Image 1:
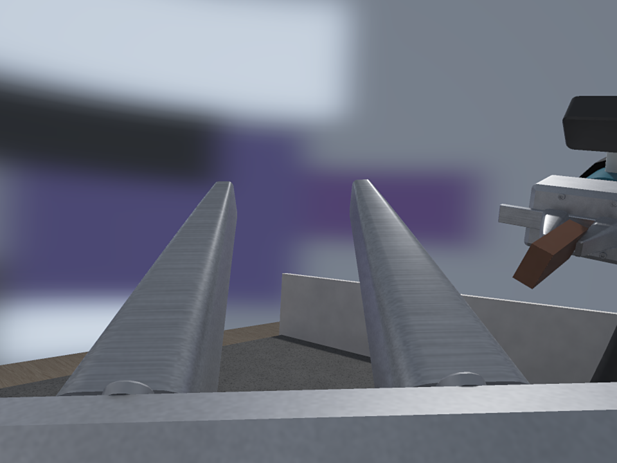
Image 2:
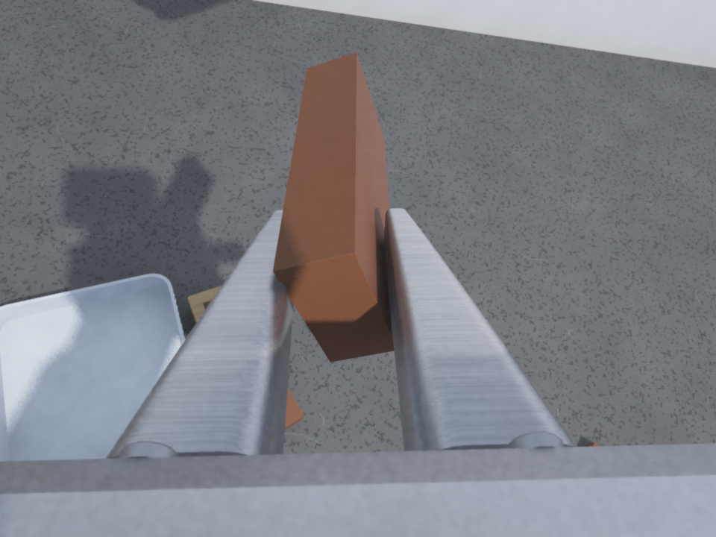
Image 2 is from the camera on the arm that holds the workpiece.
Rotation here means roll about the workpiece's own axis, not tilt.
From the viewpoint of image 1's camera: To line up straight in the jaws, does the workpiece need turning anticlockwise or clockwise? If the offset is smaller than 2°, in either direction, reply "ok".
anticlockwise

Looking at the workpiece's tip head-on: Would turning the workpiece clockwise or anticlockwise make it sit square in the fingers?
anticlockwise

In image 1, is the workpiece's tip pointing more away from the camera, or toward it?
toward

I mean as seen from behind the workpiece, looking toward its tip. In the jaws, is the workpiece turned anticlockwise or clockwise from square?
anticlockwise

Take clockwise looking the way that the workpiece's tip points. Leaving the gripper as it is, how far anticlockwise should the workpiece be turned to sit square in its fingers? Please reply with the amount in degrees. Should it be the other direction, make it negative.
-18.4
